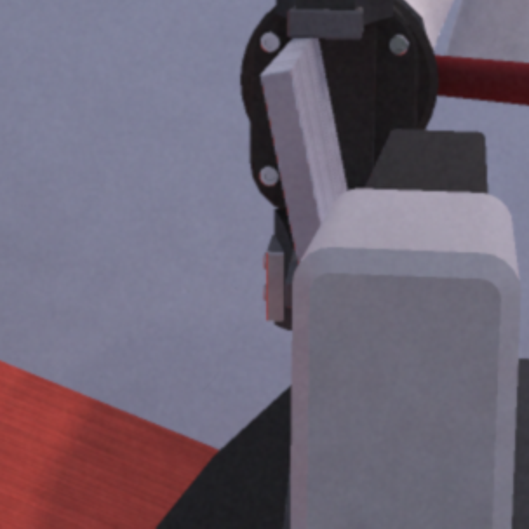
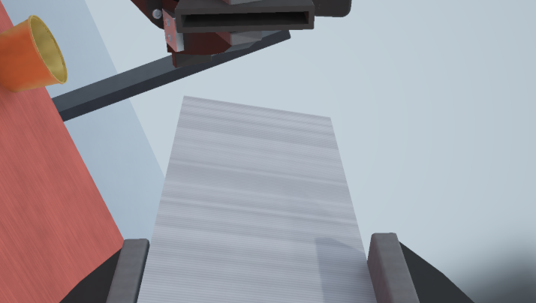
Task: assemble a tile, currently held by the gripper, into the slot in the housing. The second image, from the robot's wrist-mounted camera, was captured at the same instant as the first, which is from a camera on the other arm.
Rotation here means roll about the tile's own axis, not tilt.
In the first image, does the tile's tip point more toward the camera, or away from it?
Toward
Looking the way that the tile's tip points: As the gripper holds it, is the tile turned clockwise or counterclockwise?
Clockwise
